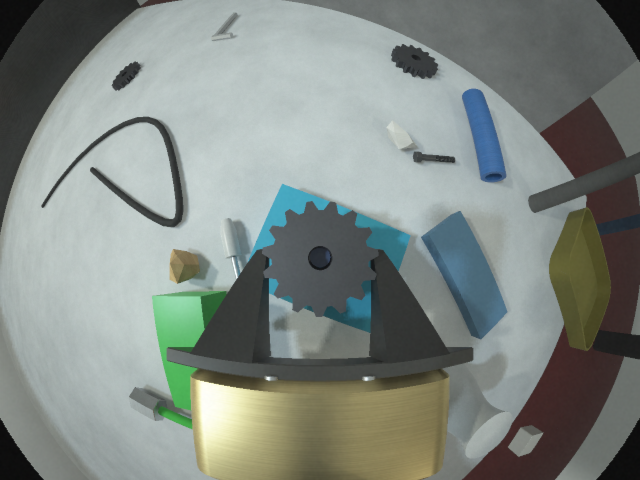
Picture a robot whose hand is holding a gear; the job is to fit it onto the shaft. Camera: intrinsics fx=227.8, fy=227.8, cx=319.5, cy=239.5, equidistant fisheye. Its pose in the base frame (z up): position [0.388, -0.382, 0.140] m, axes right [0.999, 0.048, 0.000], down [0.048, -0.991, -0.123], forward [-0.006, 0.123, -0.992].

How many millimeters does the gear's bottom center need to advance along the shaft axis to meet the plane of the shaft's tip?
Hard to tell from nearly end-on: roughly 0 to 10 mm. A side view would settle it.
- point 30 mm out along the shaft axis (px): (320,252)
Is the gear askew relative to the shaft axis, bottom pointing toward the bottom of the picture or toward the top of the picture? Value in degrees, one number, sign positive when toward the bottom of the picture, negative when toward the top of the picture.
0.0
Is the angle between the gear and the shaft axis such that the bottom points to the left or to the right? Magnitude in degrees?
0.0 deg
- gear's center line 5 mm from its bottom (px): (320,258)
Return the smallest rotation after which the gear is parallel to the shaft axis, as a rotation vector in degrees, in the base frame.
[0, 0, 0]
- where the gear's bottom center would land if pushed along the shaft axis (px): (320,259)
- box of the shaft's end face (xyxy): [310, 247, 330, 267]
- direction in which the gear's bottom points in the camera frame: [0.00, 0.12, 0.99]
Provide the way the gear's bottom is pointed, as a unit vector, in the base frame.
[0.00, 0.00, -1.00]
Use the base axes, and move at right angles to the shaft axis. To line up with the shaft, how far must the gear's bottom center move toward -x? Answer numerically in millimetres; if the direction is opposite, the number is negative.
0.0
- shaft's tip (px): (320,257)
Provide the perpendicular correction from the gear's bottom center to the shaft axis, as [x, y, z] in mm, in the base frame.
[0.0, 0.9, 0.0]
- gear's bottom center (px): (320,258)
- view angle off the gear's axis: 2.3 deg
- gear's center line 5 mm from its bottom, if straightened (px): (320,258)
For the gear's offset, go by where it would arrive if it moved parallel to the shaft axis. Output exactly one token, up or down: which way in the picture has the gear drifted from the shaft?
down
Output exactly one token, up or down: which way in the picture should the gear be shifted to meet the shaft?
up
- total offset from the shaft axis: 0.9 mm
